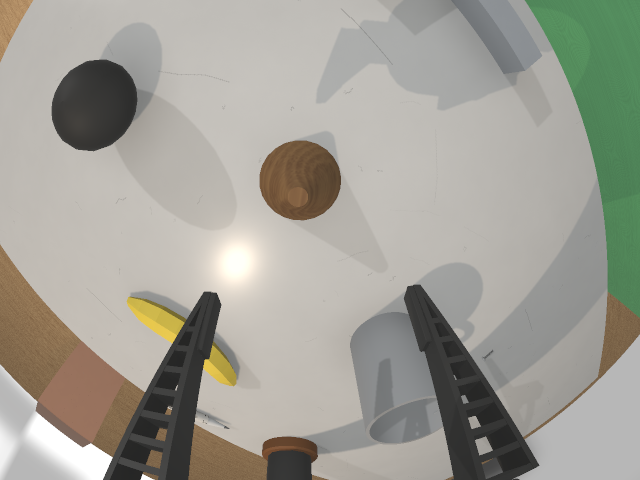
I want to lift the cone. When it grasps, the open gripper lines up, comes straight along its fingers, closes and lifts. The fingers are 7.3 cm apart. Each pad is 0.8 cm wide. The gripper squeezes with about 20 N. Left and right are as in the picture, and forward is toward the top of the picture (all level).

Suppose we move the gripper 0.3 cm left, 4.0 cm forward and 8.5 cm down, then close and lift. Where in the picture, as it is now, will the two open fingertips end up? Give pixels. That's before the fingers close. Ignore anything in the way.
(245, 164) and (362, 160)

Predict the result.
The fingers miss it, and close on air.
